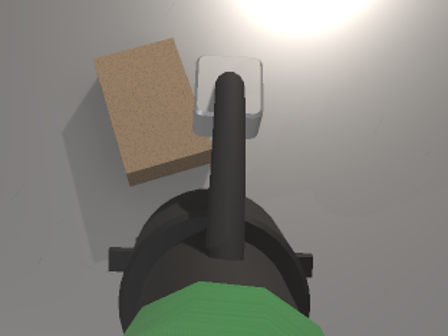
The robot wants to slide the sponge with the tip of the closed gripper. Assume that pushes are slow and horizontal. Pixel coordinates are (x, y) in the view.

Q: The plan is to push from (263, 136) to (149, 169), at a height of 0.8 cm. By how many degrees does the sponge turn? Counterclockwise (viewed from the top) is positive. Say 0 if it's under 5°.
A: -44
